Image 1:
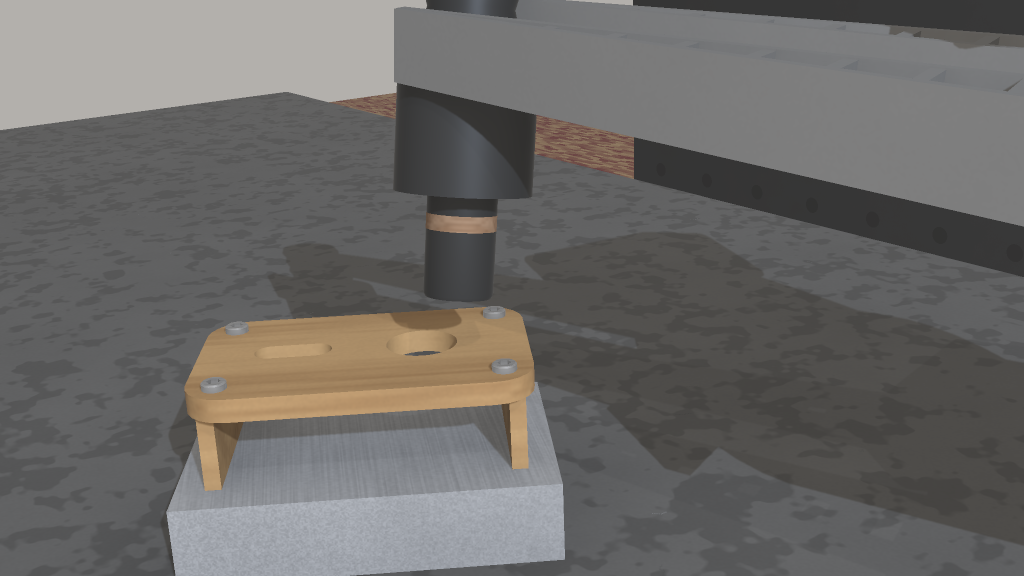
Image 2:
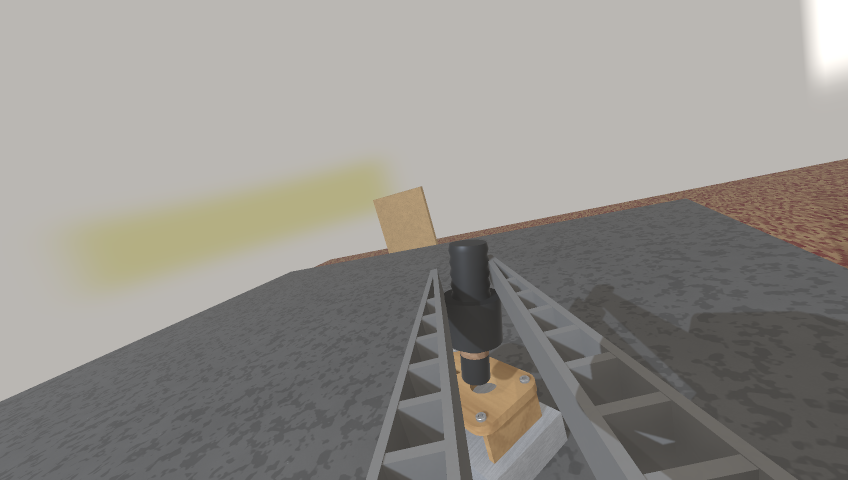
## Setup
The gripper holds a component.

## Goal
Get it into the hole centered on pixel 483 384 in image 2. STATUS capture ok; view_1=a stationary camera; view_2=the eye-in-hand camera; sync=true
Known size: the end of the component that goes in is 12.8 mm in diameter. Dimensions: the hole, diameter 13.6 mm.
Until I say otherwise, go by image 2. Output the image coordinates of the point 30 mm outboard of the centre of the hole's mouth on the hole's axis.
(468, 328)

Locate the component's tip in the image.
(476, 377)

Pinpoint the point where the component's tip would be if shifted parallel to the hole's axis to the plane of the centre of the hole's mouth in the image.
(482, 399)

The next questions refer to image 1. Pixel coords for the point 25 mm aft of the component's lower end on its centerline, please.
(464, 158)

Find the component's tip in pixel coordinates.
(458, 296)

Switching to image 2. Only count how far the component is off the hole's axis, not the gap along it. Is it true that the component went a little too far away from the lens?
No

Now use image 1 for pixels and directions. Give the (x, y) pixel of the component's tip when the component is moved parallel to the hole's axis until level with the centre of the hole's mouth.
(461, 355)

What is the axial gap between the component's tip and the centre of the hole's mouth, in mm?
11.7 mm

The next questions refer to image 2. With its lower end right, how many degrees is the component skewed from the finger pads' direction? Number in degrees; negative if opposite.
-11

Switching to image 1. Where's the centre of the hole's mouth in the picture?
(421, 342)

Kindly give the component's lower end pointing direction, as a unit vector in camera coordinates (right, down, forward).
[-0.05, 0.99, 0.15]

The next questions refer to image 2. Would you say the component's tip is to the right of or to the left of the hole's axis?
left

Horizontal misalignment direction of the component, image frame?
left

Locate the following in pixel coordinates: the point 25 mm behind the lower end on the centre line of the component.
(472, 324)

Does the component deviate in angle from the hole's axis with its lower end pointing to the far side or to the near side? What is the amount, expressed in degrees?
0°

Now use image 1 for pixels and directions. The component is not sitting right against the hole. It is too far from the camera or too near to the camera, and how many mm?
Too near to the camera, by 8.2 mm.

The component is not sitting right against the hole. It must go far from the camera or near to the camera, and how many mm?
Far from the camera, by 8.2 mm.
